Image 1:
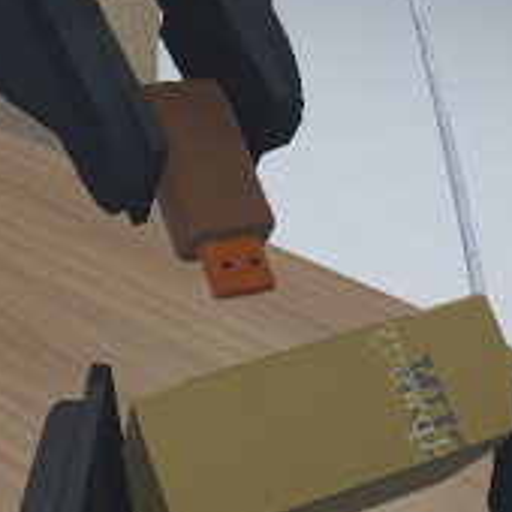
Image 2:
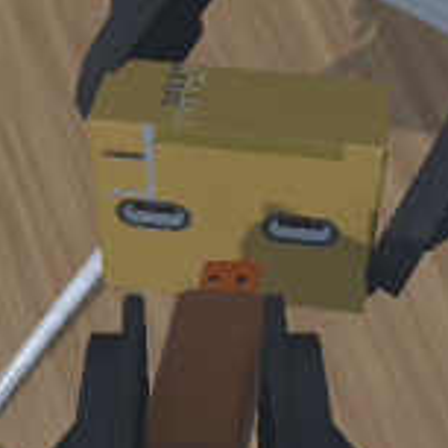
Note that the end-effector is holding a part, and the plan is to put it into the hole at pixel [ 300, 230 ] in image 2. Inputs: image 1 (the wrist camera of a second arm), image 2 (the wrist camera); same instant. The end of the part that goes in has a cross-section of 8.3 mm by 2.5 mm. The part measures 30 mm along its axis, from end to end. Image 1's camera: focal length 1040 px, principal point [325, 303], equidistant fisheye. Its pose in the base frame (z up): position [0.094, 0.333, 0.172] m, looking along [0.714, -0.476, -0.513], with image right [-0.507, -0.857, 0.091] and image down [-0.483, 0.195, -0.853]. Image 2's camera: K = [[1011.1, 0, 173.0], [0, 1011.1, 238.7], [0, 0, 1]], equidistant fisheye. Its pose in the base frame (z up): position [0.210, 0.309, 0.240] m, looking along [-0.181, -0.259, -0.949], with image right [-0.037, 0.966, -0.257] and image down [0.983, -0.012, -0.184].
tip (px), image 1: [246, 292]
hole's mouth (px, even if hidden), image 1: [210, 407]
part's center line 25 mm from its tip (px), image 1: [184, 126]
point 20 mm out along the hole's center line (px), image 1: [158, 257]
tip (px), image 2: [233, 265]
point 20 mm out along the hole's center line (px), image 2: [285, 334]
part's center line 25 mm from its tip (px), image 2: [199, 424]
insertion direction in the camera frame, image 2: [0.18, -0.68, 0.71]
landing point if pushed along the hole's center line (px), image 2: [244, 208]
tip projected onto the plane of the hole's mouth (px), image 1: [279, 380]

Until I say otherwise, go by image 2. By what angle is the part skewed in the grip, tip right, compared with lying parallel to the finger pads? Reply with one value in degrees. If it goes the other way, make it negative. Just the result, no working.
10.4

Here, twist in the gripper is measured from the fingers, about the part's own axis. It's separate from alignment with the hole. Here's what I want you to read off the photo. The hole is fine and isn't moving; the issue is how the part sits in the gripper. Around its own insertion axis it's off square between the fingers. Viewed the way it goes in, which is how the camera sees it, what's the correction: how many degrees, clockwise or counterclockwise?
11.6 degrees clockwise

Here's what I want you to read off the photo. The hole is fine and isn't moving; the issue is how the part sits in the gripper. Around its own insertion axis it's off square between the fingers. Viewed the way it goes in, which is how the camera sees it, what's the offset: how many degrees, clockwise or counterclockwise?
11.6 degrees counterclockwise

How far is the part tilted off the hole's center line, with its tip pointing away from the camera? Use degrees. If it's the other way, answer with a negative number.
-5.3

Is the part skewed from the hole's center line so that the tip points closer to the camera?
yes

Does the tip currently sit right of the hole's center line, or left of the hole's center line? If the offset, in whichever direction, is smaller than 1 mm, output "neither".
left

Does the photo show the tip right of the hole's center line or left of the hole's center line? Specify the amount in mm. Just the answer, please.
left, 8.3 mm

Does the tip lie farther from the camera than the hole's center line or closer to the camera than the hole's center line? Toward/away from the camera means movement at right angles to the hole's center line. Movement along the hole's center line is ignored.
closer

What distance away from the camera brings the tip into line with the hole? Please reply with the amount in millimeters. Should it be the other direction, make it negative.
2.4

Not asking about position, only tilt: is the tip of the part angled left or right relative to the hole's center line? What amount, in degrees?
right, 0.8°

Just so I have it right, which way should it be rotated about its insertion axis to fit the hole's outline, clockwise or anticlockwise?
Clockwise

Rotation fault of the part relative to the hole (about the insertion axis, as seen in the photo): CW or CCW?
CCW

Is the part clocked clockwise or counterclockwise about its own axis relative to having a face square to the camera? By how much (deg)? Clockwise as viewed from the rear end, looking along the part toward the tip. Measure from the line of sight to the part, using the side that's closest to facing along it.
counterclockwise, 18.0°
